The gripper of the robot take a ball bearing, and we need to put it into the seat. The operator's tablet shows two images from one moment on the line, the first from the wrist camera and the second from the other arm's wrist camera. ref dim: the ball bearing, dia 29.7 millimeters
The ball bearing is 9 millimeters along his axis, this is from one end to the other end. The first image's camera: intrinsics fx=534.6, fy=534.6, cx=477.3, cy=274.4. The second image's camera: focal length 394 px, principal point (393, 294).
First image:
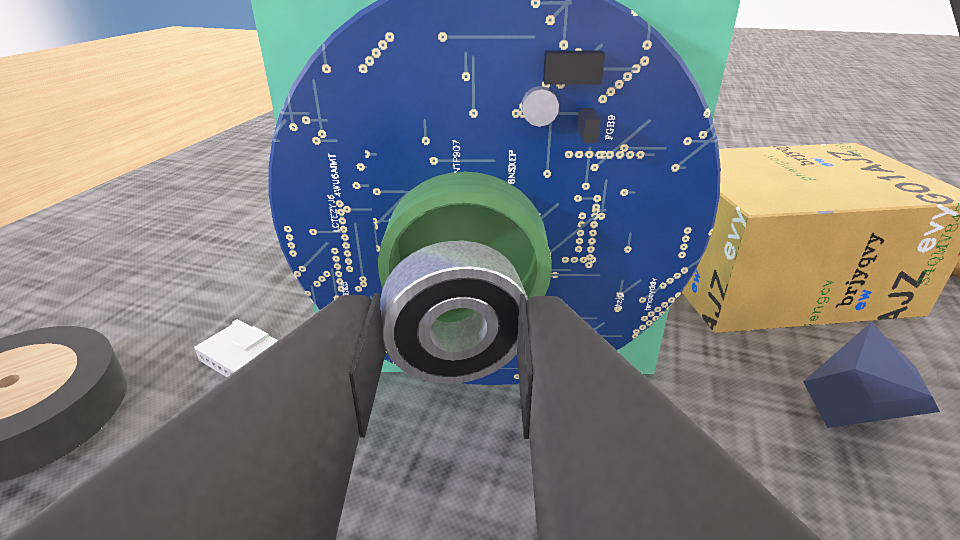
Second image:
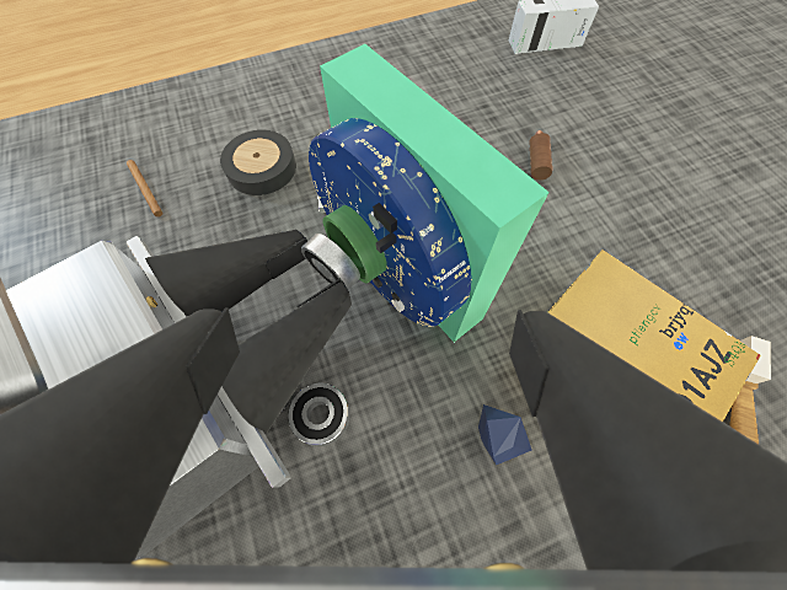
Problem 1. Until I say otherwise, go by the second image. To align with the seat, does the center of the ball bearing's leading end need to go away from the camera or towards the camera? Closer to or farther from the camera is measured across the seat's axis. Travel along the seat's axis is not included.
Towards
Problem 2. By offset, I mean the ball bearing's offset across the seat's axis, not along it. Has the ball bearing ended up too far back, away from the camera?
Yes
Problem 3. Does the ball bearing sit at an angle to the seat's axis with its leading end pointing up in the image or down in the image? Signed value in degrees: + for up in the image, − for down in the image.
11
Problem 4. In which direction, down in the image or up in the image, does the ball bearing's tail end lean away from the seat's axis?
Down
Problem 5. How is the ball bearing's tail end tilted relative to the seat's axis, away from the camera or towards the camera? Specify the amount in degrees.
Towards, 3 deg
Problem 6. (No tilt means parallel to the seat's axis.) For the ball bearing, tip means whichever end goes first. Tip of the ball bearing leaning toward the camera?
No
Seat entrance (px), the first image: (464, 272)
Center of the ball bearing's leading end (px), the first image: (452, 301)
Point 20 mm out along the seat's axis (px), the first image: (461, 331)
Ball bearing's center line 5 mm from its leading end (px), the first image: (455, 316)
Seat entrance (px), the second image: (345, 251)
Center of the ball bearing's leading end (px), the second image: (337, 257)
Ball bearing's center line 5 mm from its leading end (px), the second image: (330, 264)
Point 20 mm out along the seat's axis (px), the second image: (309, 274)
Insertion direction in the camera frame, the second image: [0.78, -0.56, 0.27]
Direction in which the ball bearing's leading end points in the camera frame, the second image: [0.65, -0.71, 0.28]
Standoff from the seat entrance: 4 mm
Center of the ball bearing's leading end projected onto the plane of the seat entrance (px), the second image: (343, 253)
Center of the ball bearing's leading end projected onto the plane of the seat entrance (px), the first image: (453, 291)
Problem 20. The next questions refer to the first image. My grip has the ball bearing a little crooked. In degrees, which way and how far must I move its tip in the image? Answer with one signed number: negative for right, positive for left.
-11°
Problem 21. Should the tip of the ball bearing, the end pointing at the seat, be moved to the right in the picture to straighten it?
Yes
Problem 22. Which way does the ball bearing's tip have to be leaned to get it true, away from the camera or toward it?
Away
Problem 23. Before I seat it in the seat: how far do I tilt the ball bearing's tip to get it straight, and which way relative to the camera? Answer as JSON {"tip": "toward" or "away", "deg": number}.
{"tip": "away", "deg": 2}
